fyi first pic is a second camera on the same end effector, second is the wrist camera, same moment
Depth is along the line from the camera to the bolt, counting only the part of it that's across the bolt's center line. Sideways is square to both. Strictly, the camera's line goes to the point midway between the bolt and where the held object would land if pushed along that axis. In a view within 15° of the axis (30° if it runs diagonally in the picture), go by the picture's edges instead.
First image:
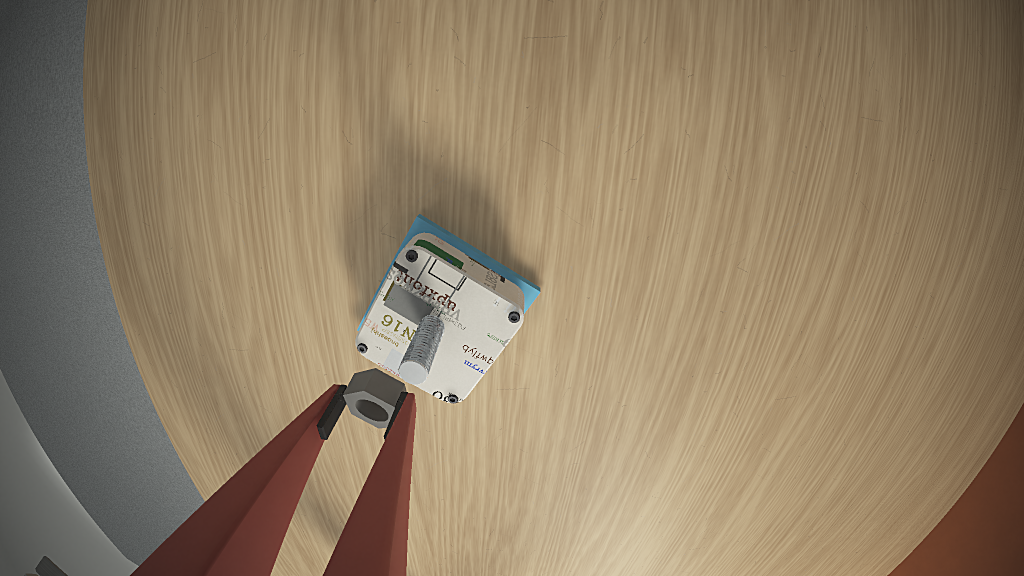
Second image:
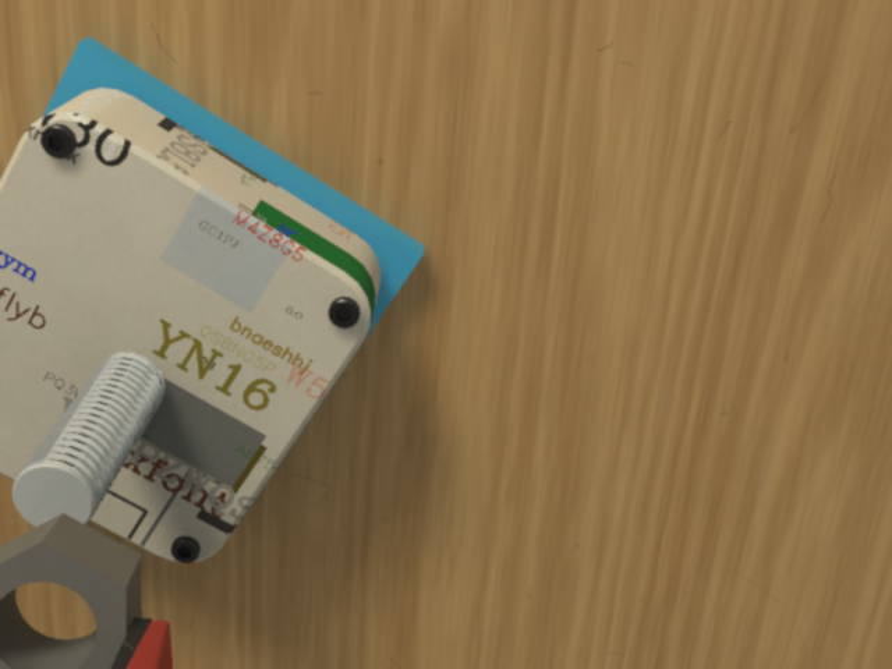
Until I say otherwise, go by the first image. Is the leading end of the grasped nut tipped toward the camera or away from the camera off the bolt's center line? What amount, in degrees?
toward, 16°
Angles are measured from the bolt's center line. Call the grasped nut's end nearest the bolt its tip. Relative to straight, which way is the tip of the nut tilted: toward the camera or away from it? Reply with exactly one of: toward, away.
toward
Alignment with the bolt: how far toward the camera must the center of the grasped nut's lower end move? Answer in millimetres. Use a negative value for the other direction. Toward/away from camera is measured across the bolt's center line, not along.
-0.5
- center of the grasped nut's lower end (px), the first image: [382, 387]
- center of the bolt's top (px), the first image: [412, 373]
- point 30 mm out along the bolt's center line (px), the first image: [391, 426]
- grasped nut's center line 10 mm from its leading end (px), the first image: [371, 410]
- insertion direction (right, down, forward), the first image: [0.04, -0.41, 0.91]
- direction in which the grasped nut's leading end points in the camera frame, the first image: [0.16, -0.61, 0.78]
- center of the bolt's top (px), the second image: [52, 500]
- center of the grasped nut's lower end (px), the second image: [65, 594]
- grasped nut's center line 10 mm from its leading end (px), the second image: [43, 629]
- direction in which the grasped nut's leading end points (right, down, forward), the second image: [-0.09, -0.18, 0.98]
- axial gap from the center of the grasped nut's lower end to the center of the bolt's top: 15.4 mm
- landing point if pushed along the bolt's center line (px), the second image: [104, 526]
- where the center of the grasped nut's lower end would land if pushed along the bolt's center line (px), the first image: [394, 363]
